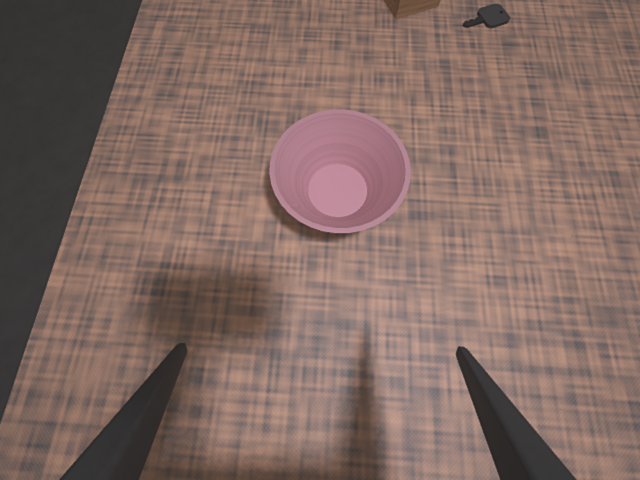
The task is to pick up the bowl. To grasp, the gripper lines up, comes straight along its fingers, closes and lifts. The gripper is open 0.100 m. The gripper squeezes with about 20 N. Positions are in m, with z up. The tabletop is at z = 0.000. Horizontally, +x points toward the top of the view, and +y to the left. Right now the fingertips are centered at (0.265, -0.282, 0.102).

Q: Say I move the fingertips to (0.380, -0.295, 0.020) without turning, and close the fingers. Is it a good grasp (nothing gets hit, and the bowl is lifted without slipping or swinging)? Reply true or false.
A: true
